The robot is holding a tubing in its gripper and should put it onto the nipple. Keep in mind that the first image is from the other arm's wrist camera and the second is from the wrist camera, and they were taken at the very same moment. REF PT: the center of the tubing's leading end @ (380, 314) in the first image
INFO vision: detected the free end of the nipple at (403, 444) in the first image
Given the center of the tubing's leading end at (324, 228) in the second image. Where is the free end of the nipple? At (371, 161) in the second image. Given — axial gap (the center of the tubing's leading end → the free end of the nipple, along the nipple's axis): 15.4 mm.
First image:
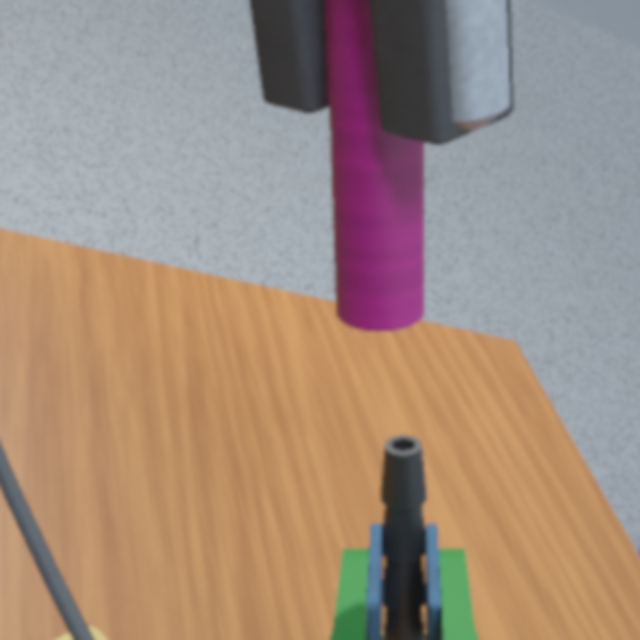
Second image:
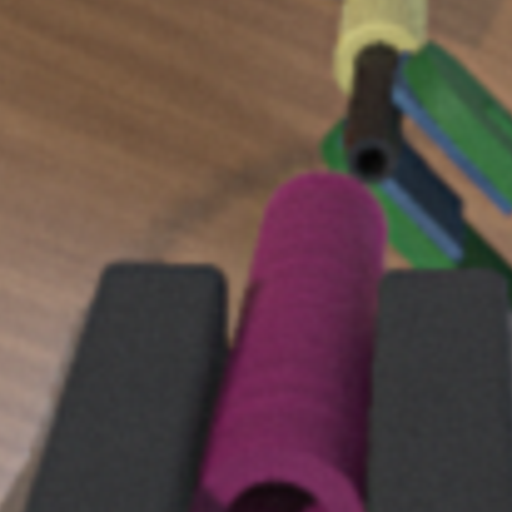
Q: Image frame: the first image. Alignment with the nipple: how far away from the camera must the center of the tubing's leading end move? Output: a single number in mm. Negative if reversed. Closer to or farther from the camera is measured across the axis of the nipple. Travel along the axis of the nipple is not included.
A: -2

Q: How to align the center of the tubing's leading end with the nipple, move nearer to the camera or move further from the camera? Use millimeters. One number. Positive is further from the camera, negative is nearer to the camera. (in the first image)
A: -2
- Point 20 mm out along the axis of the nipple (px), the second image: (363, 248)
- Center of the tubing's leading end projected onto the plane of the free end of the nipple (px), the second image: (334, 164)
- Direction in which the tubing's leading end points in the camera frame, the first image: [0.01, 0.93, 0.37]
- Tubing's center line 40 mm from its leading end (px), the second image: (284, 479)

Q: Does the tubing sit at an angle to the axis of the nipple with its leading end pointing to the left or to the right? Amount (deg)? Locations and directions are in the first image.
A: 0°
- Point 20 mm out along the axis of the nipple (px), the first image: (402, 282)
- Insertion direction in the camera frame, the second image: [0.00, -0.33, 0.94]
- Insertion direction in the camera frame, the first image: [0.00, 0.93, 0.37]
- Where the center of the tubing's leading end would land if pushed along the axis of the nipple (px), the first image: (381, 435)

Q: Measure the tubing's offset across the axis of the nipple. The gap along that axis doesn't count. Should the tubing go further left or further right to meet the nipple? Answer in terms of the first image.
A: right
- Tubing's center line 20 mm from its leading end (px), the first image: (377, 136)

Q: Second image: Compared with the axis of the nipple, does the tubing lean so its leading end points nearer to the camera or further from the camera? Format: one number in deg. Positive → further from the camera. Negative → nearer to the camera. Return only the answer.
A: 0

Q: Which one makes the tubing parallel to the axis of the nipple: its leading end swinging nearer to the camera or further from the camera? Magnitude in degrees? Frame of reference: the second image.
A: 0°

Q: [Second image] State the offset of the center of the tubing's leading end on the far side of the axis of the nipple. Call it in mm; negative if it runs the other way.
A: 1
